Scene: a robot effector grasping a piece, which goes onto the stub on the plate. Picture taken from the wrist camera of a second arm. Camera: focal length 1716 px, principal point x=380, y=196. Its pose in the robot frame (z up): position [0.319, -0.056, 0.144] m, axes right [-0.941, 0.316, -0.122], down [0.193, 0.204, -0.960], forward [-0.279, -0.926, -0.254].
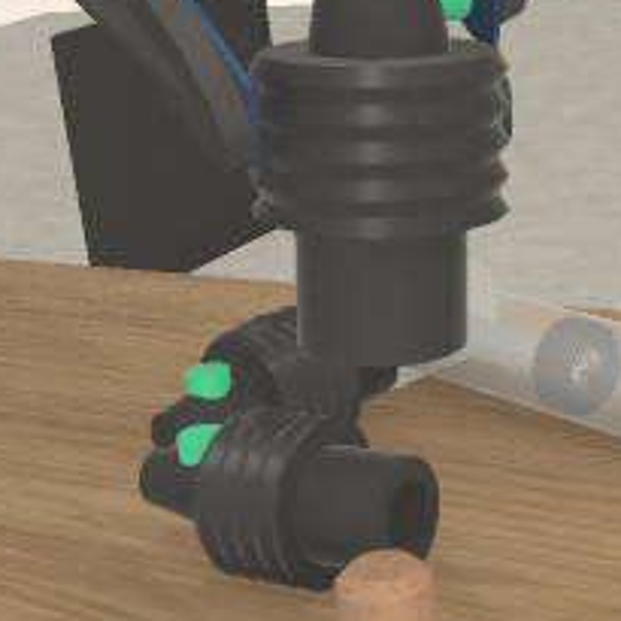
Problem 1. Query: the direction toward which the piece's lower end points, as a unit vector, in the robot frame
[0.12, 0.01, -0.99]
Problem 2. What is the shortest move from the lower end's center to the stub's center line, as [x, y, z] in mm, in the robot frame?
[3.9, 0.0, 0.0]
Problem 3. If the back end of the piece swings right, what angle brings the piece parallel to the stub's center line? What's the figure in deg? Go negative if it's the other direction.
-6
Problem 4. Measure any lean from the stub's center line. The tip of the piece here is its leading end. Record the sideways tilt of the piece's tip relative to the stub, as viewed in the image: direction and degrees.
Left, 6°
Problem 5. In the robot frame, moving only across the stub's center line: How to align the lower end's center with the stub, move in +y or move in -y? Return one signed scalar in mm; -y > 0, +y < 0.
0.0
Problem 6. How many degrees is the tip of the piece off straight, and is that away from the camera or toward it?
2°, toward the camera
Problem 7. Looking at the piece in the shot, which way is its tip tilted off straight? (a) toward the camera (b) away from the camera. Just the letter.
a
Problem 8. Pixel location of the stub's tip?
x=381, y=565
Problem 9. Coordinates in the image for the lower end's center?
x=382, y=341
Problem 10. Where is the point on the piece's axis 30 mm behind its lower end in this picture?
x=379, y=101
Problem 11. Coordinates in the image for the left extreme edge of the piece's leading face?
x=297, y=343
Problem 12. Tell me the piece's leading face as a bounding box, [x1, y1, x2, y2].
[297, 317, 467, 367]
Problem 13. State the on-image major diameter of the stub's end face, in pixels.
68 px
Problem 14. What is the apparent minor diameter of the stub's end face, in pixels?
31 px
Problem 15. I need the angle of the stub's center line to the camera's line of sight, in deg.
63°
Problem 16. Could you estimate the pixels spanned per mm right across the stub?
7.9
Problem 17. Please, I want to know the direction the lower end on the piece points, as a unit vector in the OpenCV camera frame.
[0.01, 0.98, 0.21]
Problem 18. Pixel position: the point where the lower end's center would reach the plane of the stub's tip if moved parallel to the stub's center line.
x=410, y=557
